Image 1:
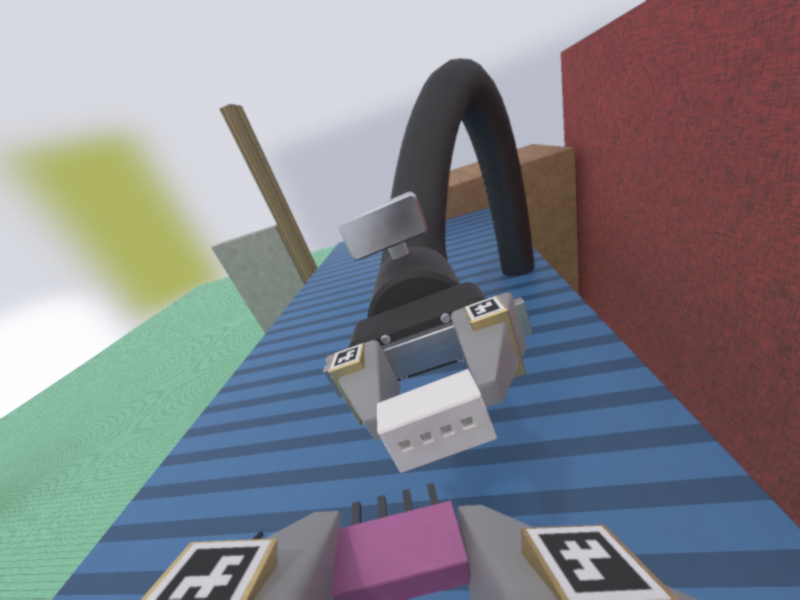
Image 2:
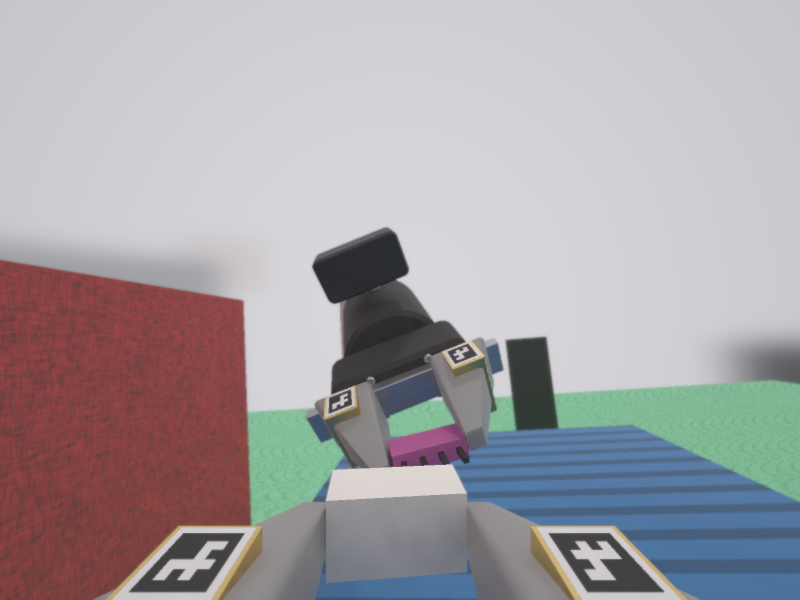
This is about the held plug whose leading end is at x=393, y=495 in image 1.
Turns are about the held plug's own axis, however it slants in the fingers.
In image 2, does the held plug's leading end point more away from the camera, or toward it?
Toward
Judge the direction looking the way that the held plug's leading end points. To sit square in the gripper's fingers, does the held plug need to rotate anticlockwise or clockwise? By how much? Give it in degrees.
Clockwise, 10 degrees
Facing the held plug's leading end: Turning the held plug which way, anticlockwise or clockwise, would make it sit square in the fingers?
Anticlockwise
